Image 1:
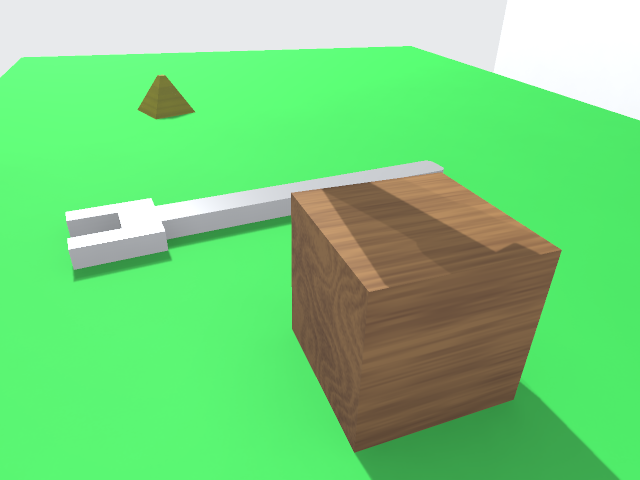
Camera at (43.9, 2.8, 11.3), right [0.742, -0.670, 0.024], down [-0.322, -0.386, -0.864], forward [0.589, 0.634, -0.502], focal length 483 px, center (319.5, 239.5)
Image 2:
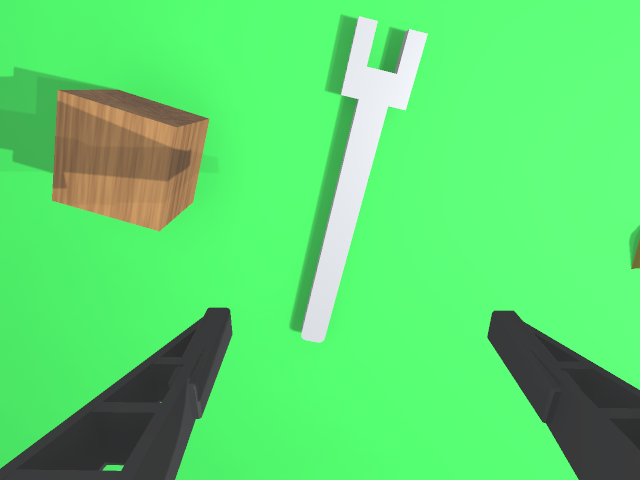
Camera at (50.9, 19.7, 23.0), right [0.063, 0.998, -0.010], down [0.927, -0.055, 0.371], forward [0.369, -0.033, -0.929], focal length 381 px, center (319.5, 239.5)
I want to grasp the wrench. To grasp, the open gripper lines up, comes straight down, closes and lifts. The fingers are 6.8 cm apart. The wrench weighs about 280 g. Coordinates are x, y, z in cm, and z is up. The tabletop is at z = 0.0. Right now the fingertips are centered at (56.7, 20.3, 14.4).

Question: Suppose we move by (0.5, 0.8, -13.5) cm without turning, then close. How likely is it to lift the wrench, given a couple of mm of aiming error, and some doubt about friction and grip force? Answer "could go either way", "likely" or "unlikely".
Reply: could go either way
